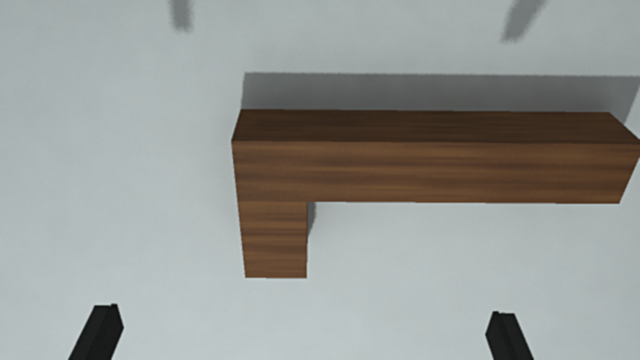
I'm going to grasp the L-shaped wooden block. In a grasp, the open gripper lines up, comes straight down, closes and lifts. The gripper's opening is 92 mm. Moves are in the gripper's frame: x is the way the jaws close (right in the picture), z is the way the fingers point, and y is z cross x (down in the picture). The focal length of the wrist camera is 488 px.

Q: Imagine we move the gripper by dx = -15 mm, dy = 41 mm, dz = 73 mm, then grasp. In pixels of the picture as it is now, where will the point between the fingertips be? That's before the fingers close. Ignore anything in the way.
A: (273, 245)

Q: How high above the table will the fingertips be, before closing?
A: 9 mm

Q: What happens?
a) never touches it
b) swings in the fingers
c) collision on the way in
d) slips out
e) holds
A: e

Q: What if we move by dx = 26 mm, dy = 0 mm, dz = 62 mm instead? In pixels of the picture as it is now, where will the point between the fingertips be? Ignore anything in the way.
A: (382, 182)

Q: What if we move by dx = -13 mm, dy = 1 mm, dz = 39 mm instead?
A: (269, 222)

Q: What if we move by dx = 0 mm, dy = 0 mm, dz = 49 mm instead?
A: (309, 201)

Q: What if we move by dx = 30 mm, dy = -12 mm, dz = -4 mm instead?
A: (438, 301)

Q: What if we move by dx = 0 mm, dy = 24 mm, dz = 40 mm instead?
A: (307, 274)
